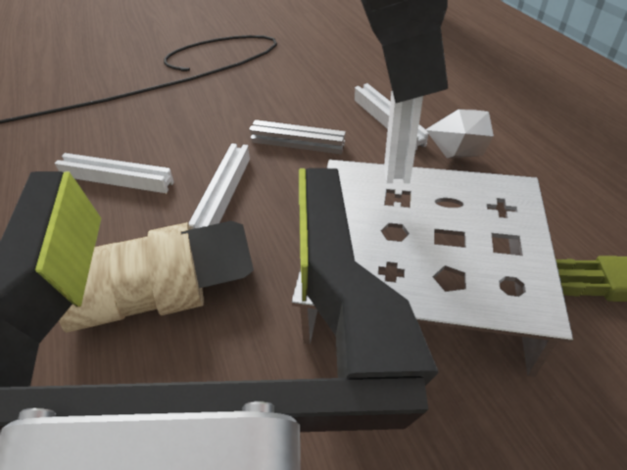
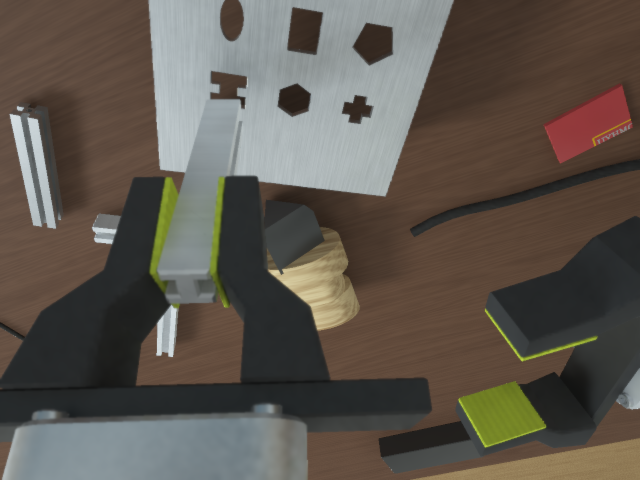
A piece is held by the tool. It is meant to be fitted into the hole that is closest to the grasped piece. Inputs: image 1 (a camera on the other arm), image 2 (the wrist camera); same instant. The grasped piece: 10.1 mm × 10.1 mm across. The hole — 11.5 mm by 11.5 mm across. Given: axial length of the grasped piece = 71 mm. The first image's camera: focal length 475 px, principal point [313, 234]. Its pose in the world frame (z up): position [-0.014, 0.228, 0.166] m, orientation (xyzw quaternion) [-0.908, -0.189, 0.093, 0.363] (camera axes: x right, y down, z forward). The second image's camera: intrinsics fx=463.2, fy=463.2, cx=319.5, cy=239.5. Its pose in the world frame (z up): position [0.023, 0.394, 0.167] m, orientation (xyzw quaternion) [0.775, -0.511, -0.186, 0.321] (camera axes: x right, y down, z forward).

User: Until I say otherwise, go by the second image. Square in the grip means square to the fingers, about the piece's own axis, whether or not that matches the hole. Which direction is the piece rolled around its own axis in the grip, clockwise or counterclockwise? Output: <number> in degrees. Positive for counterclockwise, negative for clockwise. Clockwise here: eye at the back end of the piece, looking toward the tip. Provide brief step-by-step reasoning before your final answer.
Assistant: Across its tip, its midline runs from [211, 113] to [240, 113]
Square in the fingers, that would run from [211, 113] to [240, 113]
So it's rolled about 0°
Answer: 0
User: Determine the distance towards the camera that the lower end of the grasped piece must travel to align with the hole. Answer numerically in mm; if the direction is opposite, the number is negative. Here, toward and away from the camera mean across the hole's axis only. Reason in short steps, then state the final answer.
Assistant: The second image: tip at [225, 113], hole at [228, 90]
The first image: tip at [396, 177], hole at [397, 197]
Let g be the gap along the axis, d the offset away from the second image's camera, and s the offset to the right in the second image
s ≈ 0.7 mm
In the second image it looks 6.8 mm out along the axis: 0.45 g + 0.89 d = 6.8
In the first image it looks 8.8 mm out along the axis: 0.75 g + 0.09 d - 0.65 s = 8.8
Solving: g = 12.2 mm, d = 1.5 mm
Answer: 1.5
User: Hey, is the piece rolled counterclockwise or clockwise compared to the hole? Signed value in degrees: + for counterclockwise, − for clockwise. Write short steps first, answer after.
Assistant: Across its tip, its midline runs from [211, 113] to [240, 113]
Matched to the hole, that would run from [211, 111] to [240, 115]
So it's rolled about 10° counterclockwise
Answer: 10
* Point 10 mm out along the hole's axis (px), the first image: [400, 180]
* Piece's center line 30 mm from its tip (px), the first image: [404, 116]
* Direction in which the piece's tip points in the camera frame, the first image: [0.03, 0.69, 0.72]
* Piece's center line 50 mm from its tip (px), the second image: [202, 218]
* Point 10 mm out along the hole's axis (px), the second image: [225, 105]
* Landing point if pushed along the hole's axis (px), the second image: [229, 95]
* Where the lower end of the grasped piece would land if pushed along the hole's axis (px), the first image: [394, 198]
